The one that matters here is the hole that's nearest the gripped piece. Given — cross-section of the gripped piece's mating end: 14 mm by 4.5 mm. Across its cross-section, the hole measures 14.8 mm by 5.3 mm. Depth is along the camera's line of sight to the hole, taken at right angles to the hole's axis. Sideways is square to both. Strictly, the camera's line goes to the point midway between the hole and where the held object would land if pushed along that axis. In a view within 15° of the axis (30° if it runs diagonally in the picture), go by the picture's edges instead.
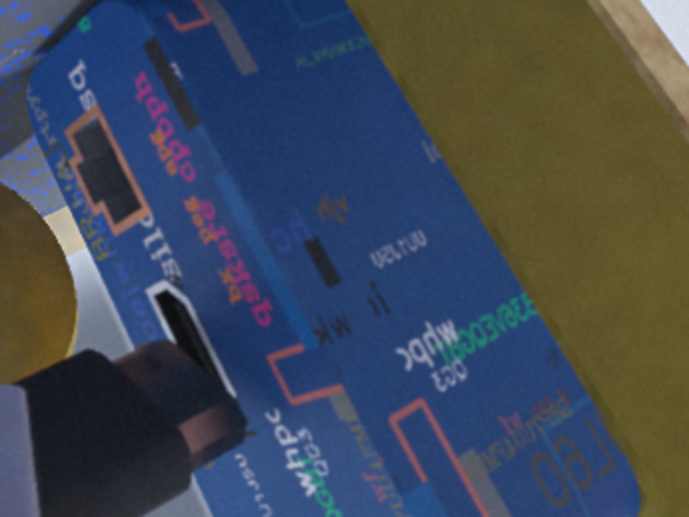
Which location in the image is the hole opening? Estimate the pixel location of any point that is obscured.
x=195, y=352

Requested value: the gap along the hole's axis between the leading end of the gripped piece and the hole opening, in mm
2.6 mm

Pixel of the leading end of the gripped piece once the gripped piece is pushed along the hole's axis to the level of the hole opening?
x=218, y=372

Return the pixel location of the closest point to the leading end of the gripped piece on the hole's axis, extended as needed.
x=177, y=361

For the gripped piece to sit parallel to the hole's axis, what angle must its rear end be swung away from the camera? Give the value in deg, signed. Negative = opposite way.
0

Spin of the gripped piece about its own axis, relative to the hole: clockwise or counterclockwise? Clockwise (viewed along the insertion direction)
Counterclockwise

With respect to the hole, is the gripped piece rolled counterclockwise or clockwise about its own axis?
Counterclockwise

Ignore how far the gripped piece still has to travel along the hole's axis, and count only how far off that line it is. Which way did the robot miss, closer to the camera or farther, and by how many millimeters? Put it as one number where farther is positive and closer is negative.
-2.2 mm
